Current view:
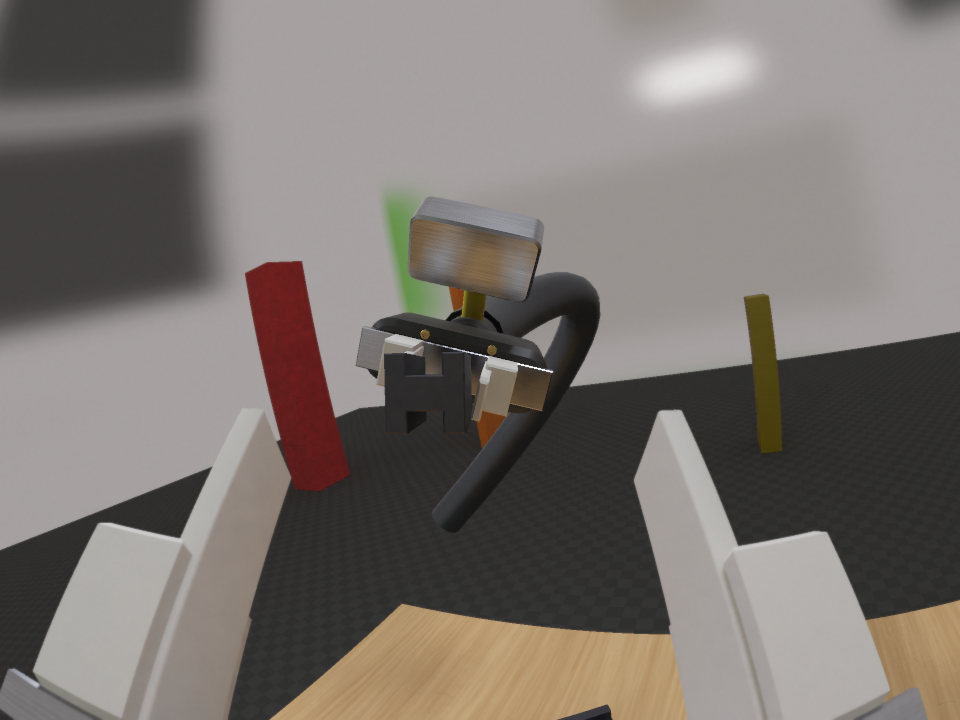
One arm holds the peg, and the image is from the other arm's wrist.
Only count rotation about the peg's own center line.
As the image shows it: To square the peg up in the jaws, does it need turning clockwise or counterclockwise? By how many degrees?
Clockwise, 14°
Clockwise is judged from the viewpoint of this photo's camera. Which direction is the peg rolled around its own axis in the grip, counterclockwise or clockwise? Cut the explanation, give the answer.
Counterclockwise
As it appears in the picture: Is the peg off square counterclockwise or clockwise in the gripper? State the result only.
Counterclockwise
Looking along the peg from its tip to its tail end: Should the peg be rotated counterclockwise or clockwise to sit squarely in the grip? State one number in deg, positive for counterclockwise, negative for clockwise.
-14
